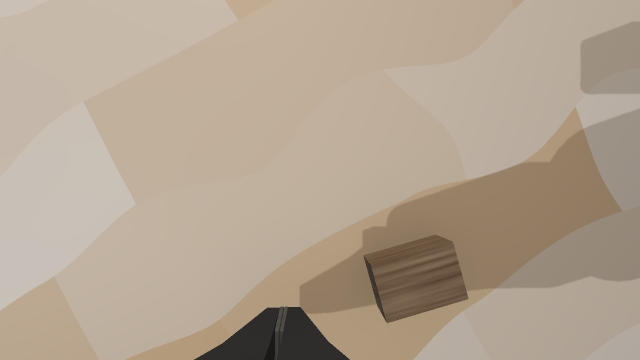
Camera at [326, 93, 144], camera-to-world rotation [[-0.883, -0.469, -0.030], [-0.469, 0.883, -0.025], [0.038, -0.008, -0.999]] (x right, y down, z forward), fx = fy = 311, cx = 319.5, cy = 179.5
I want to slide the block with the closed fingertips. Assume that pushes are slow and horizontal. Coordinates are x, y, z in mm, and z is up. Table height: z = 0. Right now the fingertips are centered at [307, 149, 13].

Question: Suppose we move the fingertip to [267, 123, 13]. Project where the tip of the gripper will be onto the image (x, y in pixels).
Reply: [396, 307]

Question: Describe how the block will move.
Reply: It slides, and turns counterclockwise by about 15° (seen from above).

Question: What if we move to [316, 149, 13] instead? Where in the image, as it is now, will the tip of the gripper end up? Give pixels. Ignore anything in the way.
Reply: [265, 311]
